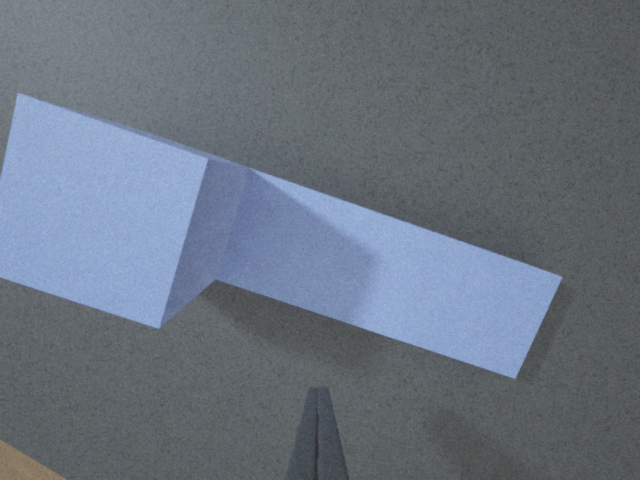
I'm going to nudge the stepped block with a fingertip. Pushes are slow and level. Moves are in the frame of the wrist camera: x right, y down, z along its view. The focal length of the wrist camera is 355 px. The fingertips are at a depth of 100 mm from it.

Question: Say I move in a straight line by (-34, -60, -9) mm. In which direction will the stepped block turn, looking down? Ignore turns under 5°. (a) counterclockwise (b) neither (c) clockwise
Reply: b
